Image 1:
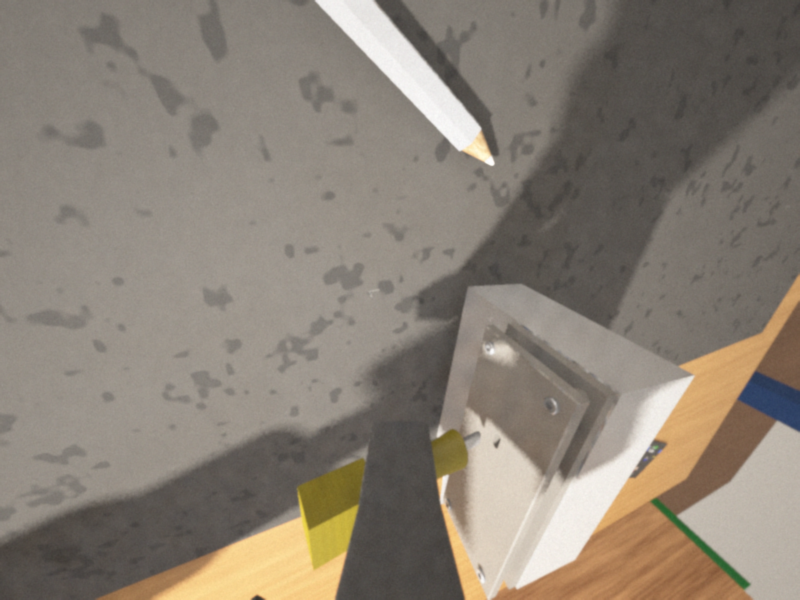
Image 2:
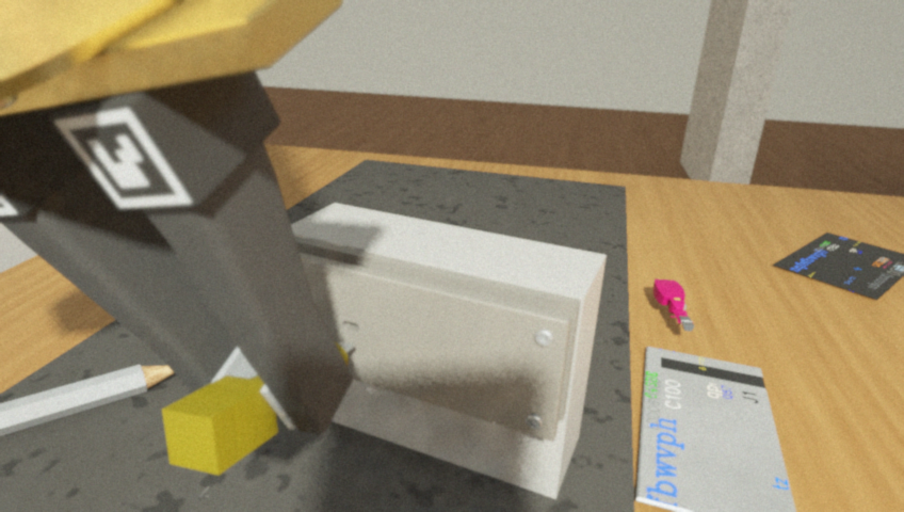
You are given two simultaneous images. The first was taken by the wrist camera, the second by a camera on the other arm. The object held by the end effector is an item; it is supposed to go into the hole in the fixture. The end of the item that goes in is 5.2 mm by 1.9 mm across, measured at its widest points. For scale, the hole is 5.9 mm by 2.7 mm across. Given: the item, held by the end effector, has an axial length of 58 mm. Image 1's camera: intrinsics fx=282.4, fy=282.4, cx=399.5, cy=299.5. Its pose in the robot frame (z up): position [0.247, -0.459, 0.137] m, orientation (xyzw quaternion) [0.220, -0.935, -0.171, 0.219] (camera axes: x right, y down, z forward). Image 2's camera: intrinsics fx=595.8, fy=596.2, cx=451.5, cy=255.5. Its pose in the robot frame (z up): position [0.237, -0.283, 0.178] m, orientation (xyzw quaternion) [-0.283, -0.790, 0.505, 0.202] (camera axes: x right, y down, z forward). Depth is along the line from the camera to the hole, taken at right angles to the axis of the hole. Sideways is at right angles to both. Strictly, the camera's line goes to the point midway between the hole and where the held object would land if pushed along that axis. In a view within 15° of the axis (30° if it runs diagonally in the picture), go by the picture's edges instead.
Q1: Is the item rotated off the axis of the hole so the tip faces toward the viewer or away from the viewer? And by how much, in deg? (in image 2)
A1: away, 8°

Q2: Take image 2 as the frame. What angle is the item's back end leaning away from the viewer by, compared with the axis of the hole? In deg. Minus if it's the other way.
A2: -8

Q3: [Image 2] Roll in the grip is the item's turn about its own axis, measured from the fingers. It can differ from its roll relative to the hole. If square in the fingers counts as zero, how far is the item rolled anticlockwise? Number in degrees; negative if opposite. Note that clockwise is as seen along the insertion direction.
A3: -3

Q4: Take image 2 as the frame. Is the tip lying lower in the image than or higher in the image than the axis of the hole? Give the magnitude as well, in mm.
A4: lower, 3.3 mm

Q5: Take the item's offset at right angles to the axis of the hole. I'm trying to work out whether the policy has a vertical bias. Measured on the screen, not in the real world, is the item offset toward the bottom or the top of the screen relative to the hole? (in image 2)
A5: Bottom

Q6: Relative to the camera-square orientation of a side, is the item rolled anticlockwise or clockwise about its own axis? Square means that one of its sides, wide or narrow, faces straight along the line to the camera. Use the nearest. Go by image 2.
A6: clockwise

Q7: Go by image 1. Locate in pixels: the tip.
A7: (478, 437)

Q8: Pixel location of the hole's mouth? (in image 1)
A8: (496, 441)

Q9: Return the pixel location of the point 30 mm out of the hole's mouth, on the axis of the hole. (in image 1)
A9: (414, 464)

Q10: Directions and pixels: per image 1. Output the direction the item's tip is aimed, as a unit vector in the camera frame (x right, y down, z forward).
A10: [0.87, -0.14, 0.48]

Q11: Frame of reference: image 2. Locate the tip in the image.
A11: (346, 345)

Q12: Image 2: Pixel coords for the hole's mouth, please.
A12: (351, 326)

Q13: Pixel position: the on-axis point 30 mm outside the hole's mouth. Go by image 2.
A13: (285, 381)

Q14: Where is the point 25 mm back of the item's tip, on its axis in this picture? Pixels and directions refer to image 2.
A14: (292, 378)

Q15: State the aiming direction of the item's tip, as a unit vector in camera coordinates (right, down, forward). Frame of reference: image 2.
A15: [0.38, -0.20, 0.90]

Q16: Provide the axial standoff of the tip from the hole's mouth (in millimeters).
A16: 4.4 mm

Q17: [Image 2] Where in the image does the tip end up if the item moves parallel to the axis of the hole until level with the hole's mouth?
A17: (354, 338)

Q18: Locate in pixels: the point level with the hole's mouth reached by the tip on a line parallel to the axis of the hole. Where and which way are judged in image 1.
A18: (489, 434)

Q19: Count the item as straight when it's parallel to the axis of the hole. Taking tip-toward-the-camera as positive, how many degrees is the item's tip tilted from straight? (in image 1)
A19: -5 degrees
